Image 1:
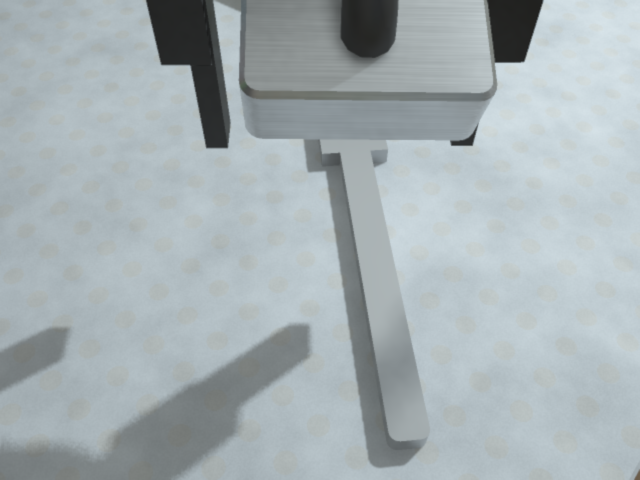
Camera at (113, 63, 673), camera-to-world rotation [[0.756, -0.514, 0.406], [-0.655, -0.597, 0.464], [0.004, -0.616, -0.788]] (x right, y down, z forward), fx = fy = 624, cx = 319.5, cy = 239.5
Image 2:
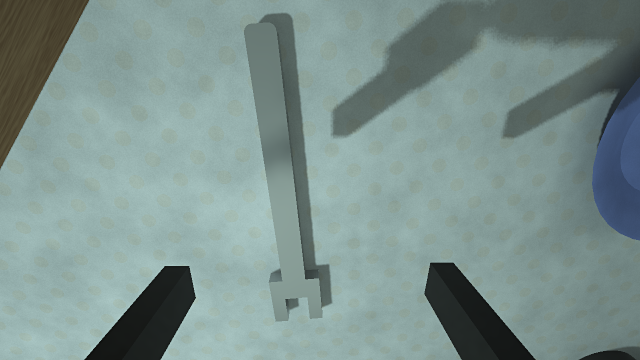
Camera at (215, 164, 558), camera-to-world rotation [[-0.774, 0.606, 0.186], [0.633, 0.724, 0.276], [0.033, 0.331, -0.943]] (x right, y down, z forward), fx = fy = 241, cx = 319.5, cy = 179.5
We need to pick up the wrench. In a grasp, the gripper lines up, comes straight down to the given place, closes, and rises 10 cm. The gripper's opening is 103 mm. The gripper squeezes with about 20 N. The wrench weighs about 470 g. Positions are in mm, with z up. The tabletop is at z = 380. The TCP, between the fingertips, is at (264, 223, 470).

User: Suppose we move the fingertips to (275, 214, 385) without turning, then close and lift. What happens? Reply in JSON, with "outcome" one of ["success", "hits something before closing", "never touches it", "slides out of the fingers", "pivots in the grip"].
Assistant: {"outcome": "success"}
